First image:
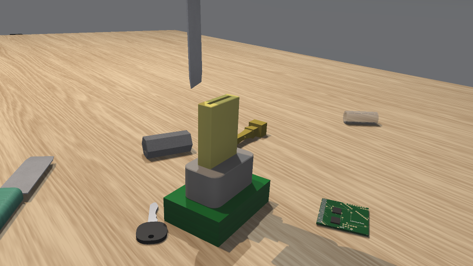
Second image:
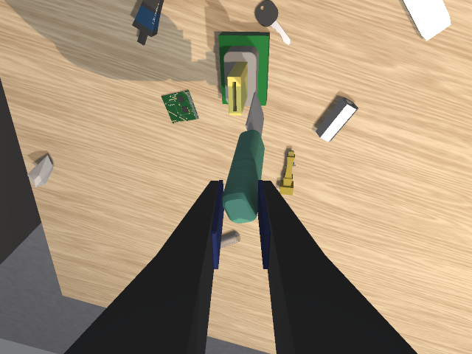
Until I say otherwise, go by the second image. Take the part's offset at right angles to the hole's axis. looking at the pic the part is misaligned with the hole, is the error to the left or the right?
to the right
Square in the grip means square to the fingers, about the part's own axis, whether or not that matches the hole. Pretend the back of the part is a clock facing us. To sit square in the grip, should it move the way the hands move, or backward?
It should move the way the hands move, 20°.
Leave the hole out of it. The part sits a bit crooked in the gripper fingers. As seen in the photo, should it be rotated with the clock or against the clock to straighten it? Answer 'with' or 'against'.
with
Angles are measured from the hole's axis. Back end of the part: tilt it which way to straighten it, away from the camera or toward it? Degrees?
Away from the camera, 2°
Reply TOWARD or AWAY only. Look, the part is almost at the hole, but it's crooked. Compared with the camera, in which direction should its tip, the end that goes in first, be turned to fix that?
TOWARD
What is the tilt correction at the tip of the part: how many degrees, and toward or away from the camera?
2° toward the camera
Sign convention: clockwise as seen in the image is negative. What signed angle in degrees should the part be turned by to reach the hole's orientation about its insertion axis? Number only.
-19
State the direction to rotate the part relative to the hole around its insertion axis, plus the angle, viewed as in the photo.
clockwise, 19°
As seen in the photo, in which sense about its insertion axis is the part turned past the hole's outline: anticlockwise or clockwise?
anticlockwise
